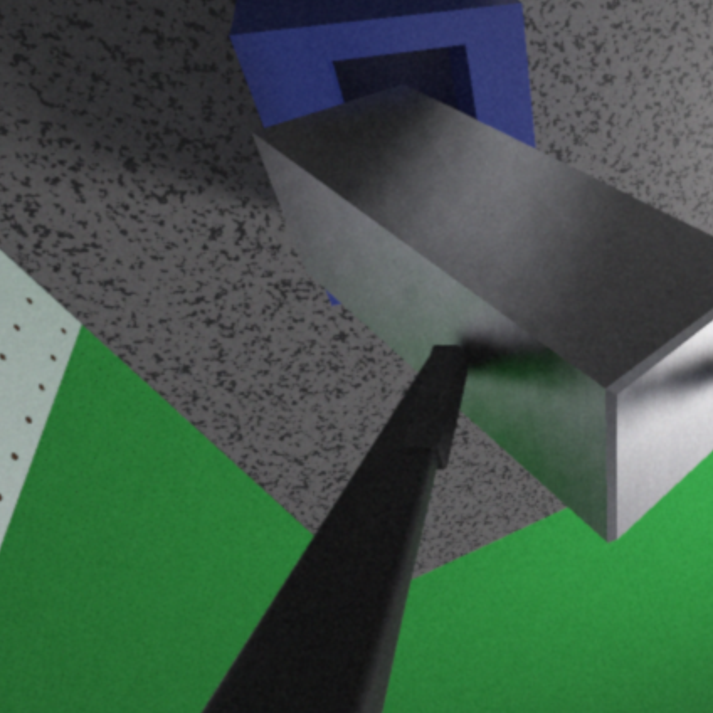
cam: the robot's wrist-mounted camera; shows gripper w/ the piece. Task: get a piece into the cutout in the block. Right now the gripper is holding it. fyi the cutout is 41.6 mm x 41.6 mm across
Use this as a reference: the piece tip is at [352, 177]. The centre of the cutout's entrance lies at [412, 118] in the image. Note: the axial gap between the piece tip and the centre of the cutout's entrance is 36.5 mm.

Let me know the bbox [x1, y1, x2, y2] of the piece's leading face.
[256, 88, 425, 264]
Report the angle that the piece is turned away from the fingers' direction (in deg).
45°
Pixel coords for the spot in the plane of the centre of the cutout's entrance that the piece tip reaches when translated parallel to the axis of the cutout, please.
[343, 126]
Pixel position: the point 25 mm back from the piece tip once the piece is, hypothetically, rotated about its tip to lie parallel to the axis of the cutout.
[359, 222]
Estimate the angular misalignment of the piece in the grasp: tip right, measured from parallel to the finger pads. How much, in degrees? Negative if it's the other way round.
-45
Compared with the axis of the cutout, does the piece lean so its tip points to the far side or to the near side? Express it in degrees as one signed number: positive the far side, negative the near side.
-1
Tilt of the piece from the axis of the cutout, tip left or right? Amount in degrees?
Left, 24°
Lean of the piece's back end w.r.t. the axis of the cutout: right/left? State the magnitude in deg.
Right, 24°
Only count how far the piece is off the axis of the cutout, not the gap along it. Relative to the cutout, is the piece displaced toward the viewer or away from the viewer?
Toward the viewer
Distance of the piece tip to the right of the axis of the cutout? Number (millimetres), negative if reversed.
-21.5
